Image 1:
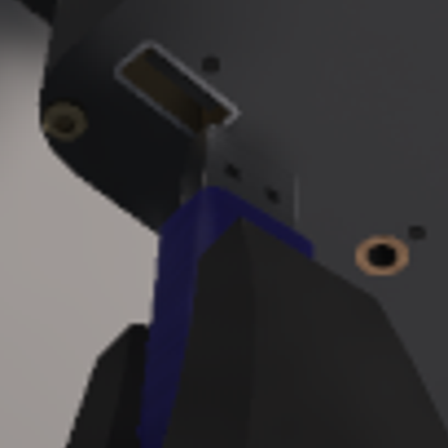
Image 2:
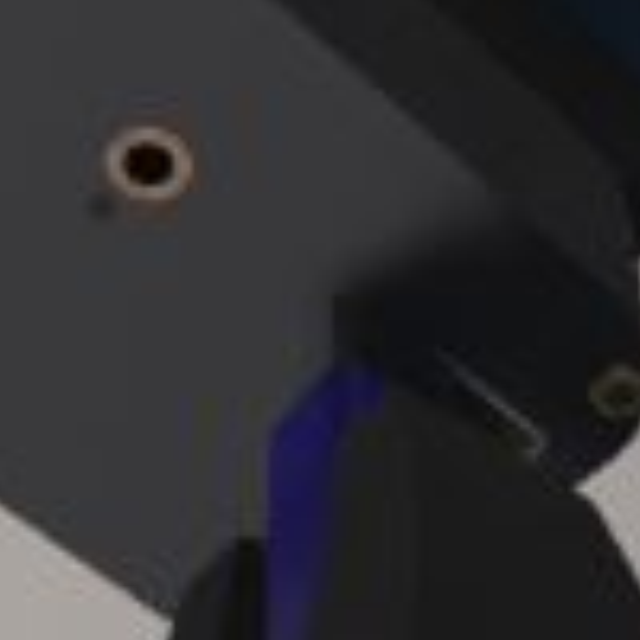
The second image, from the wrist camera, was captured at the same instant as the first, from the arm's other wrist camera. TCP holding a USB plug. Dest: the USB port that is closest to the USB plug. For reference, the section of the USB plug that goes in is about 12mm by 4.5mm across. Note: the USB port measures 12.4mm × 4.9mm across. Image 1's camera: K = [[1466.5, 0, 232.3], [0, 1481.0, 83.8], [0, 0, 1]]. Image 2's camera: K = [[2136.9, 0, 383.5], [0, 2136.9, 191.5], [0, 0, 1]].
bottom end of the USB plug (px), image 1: (240, 160)
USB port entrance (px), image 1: (176, 92)
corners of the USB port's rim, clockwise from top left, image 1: (117, 72), (149, 44), (233, 112), (202, 138)
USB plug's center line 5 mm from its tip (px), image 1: (239, 191)
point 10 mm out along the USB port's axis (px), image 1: (173, 152)
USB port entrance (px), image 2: (463, 415)
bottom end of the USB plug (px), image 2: (375, 346)
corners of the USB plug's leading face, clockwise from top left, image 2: (330, 287), (455, 364), (419, 403), (294, 327)
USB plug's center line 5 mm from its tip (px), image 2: (377, 385)
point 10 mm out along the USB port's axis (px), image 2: (468, 500)
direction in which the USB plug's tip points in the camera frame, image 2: [-0.03, -0.52, 0.86]
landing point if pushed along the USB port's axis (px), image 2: (375, 334)
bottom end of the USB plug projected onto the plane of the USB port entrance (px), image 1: (240, 151)

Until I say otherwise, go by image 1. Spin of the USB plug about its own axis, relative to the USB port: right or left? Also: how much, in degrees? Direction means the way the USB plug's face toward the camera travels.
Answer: left, 7.3°

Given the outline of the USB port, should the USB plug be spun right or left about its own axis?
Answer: right

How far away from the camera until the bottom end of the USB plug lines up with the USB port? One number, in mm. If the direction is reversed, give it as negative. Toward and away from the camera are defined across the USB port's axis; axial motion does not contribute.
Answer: -7.7

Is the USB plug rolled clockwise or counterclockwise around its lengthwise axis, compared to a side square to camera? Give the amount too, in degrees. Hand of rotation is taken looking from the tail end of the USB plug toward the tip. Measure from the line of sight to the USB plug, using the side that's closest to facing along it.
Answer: clockwise, 36.0°
